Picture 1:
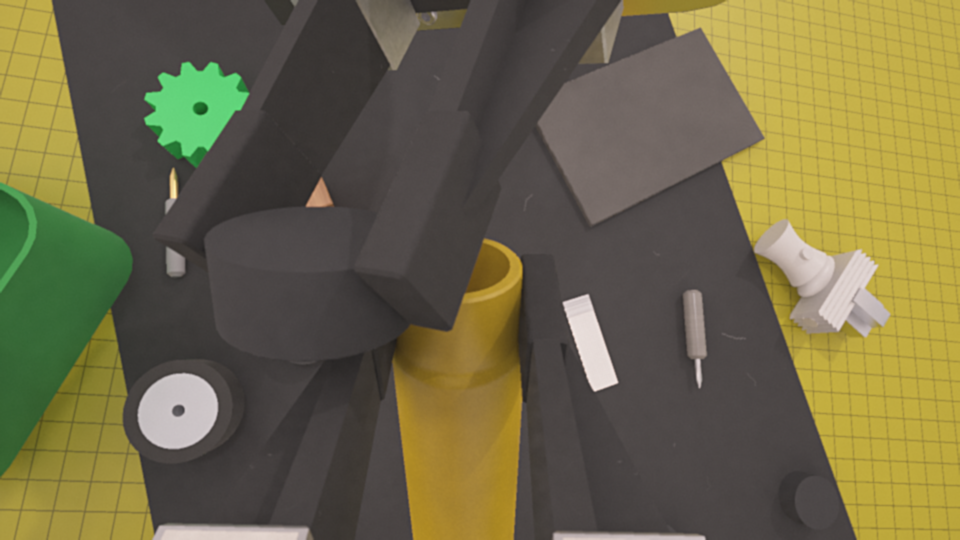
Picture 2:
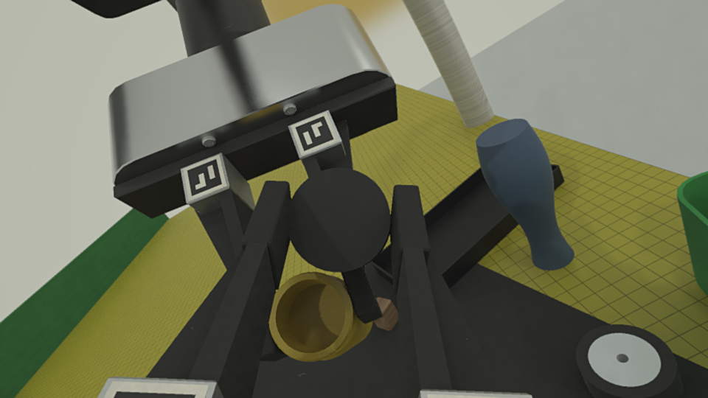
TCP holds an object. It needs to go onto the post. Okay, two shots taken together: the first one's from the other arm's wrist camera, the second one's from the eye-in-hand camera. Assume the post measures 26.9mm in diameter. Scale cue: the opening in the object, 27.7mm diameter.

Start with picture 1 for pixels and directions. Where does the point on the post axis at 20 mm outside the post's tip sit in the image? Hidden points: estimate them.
(453, 170)
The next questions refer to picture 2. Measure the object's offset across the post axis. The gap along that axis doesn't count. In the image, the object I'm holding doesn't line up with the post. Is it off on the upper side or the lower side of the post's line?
upper
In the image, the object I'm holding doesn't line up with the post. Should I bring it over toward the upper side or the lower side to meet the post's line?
lower
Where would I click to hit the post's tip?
(310, 314)
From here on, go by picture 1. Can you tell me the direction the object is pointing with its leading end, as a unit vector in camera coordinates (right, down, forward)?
[-0.08, 0.92, 0.38]
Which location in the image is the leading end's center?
(321, 310)
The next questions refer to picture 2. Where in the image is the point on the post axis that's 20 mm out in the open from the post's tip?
(294, 313)
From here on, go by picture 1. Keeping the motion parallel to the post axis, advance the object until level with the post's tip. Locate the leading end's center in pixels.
(325, 331)
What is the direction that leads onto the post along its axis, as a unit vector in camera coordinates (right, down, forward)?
[0.00, 0.86, 0.51]
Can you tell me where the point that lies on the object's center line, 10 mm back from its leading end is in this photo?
(318, 252)
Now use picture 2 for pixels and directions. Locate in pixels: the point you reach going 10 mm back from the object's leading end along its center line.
(339, 219)
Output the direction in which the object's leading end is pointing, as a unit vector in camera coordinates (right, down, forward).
[0.11, 0.15, 0.98]
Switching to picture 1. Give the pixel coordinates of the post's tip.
(456, 264)
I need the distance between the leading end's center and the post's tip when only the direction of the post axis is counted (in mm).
4.2
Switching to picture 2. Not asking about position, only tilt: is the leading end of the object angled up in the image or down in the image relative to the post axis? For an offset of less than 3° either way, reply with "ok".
Up
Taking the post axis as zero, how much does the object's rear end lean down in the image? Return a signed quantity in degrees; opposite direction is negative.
10
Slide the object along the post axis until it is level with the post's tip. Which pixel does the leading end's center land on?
(345, 226)
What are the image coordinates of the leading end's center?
(344, 222)
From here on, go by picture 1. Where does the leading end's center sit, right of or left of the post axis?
Left
